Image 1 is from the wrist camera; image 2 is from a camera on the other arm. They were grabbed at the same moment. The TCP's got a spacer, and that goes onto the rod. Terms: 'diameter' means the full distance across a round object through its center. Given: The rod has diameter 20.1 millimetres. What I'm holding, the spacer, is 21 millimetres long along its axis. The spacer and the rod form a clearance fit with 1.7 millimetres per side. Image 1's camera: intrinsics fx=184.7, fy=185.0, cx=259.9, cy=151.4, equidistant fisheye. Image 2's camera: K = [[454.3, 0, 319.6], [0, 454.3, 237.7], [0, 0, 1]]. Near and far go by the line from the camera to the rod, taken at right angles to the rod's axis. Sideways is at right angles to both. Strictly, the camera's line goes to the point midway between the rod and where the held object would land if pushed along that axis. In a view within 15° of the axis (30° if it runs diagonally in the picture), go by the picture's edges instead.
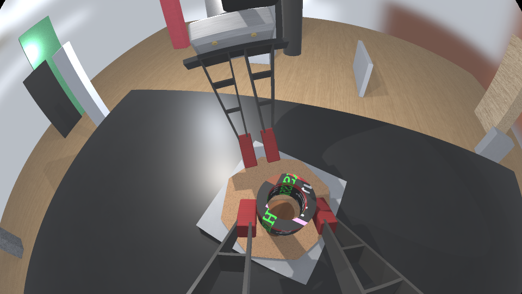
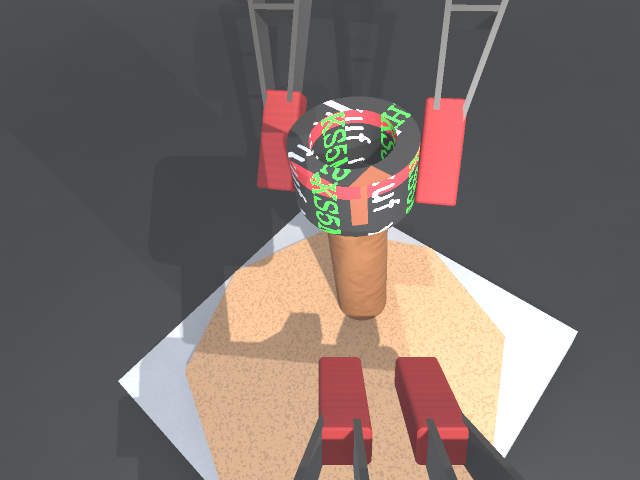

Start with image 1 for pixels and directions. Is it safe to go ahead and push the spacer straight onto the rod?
Yes. It's lined up and straight, so push it straight on.

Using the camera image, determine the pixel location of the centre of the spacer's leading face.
(283, 210)

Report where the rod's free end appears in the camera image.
(281, 212)

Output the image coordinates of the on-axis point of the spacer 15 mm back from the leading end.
(285, 203)

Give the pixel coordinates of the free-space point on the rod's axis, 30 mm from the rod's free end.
(286, 199)

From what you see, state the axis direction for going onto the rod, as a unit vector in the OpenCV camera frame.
[-0.01, 0.57, 0.82]

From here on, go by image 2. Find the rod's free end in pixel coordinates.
(356, 215)

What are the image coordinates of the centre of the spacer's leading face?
(355, 190)

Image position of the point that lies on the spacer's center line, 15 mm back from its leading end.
(353, 153)

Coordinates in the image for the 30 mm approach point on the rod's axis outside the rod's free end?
(351, 144)

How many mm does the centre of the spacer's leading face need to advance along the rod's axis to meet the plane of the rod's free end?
11 mm

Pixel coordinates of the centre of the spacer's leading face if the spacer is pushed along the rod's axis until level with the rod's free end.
(357, 212)

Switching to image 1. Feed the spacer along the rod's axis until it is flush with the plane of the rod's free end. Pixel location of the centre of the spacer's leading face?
(281, 214)
